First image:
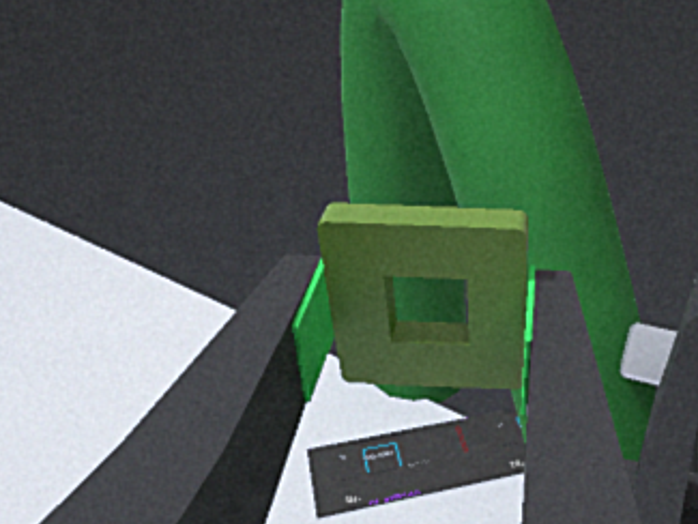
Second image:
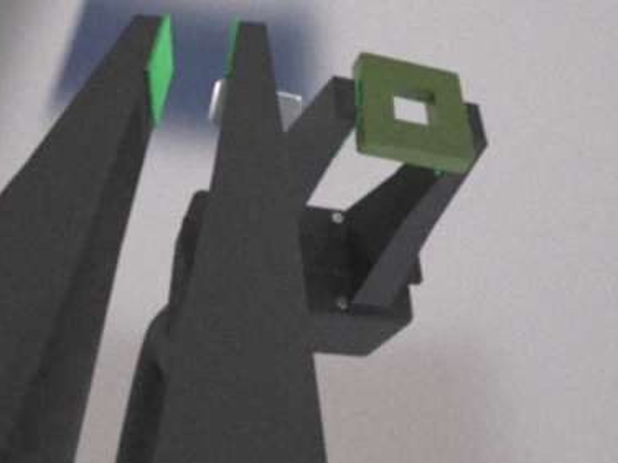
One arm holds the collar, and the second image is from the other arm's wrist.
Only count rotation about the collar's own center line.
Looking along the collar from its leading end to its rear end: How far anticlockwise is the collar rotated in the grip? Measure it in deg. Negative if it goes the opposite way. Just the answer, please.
-2
